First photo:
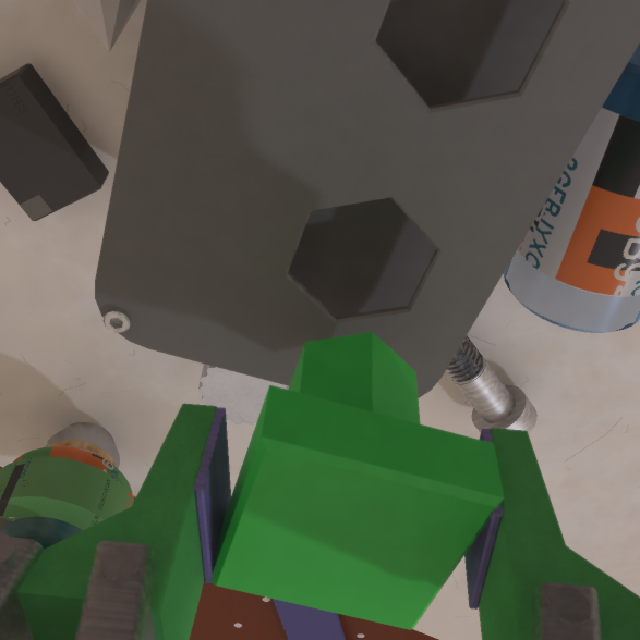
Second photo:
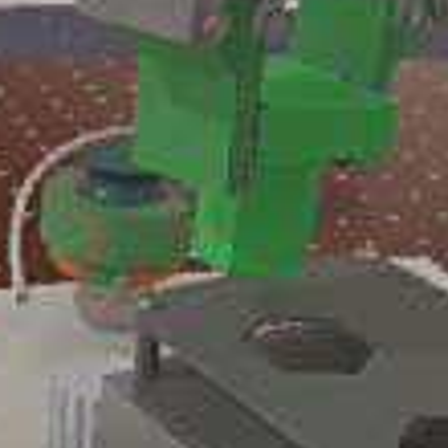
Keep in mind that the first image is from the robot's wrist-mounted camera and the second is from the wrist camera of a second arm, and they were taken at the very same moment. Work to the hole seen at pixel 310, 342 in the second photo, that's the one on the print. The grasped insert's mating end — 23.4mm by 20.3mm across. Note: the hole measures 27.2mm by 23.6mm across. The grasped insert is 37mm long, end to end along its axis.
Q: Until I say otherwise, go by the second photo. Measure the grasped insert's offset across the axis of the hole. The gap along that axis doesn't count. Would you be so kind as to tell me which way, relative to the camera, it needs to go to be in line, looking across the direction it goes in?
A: Toward the camera
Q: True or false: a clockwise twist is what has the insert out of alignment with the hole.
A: False
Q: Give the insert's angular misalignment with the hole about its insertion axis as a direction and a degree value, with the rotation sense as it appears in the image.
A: anticlockwise 2 deg
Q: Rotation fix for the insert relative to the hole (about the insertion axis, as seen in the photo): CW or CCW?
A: CW
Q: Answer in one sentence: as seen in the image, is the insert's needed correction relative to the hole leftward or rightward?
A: Its needed correction is rightward.
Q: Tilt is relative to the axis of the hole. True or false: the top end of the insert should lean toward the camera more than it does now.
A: True
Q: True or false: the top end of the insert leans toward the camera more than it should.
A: False
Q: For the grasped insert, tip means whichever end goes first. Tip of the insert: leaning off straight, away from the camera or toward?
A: Toward
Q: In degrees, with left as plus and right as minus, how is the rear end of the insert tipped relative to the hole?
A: -2°
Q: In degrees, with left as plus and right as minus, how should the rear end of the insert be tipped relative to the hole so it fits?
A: +2°
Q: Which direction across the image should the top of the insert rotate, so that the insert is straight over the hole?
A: Left
